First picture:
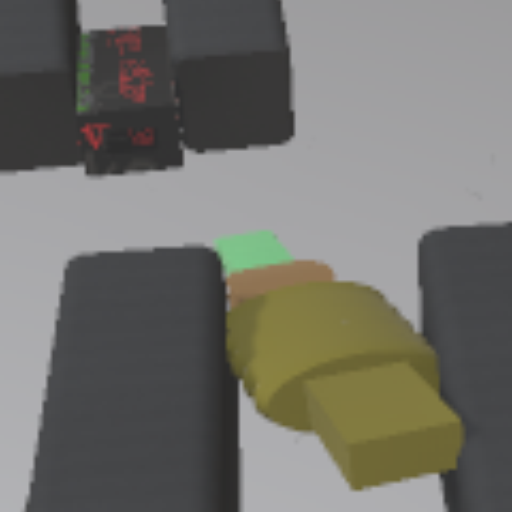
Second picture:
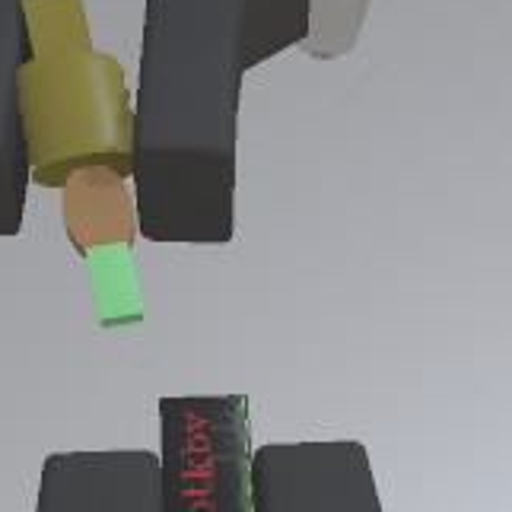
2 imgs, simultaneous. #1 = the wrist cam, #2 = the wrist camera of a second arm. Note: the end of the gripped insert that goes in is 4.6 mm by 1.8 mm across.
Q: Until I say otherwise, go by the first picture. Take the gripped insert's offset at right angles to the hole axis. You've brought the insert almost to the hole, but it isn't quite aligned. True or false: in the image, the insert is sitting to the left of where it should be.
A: False
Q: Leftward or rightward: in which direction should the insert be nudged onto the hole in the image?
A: Leftward
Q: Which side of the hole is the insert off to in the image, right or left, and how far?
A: Right, 8.3 mm
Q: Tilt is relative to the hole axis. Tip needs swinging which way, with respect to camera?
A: Toward the camera.
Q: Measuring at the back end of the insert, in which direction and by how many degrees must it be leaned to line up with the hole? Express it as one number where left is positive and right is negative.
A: +9°
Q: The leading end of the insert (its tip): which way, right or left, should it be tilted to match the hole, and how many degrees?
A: Right, 9°
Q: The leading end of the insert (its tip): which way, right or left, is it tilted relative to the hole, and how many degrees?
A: Left, 9°
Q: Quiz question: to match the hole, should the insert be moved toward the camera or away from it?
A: Toward it
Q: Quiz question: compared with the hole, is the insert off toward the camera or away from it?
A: Away from it
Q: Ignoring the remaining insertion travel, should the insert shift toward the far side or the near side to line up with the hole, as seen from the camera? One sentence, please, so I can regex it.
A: It should shift toward the near side.
